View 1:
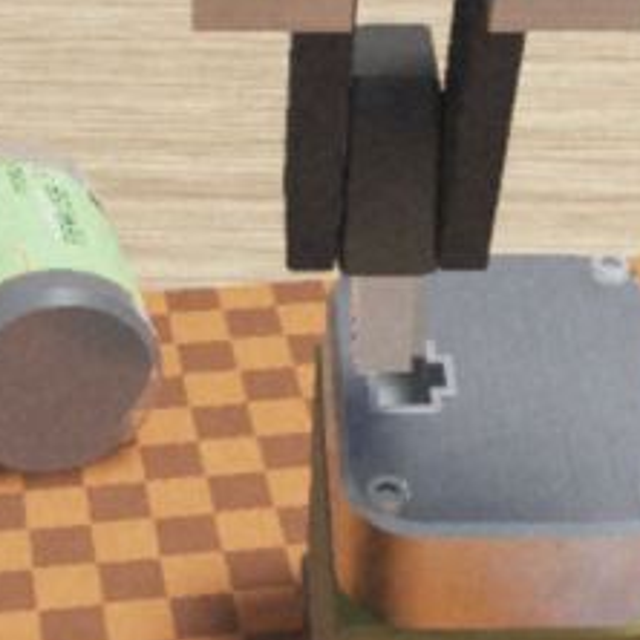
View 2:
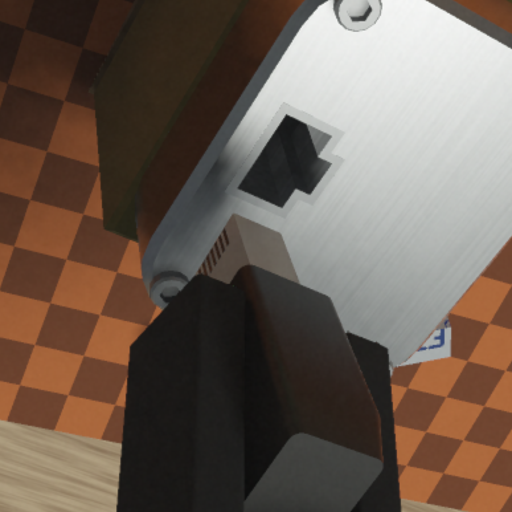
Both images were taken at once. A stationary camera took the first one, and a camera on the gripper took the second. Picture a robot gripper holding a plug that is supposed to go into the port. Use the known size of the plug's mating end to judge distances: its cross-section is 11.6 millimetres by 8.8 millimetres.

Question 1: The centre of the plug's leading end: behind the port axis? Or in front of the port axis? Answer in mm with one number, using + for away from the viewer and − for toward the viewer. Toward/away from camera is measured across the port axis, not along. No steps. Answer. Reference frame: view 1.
-9.3
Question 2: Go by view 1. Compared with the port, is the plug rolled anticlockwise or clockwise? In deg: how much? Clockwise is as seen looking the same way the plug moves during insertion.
0°
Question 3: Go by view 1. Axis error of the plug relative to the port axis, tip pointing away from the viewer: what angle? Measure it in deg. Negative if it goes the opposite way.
-5
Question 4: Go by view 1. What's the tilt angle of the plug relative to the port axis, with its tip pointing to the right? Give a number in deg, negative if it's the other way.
1
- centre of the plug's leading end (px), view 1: (379, 346)
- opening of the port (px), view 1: (402, 375)
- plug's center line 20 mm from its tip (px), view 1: (385, 208)
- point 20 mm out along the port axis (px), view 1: (411, 253)
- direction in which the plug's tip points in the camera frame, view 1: [-0.01, 0.85, 0.53]
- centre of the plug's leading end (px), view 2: (232, 260)
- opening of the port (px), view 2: (284, 162)
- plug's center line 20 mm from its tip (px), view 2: (262, 359)
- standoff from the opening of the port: 12.3 mm
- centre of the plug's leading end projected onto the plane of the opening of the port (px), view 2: (220, 203)
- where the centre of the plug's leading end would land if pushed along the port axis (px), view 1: (375, 421)
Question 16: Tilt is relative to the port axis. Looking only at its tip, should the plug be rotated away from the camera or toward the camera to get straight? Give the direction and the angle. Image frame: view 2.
Toward the camera, 4°
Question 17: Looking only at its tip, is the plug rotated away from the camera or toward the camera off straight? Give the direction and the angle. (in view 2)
Away from the camera, 4°
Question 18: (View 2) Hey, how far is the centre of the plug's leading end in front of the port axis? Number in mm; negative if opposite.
-3.6
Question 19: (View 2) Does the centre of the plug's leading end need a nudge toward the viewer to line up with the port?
yes
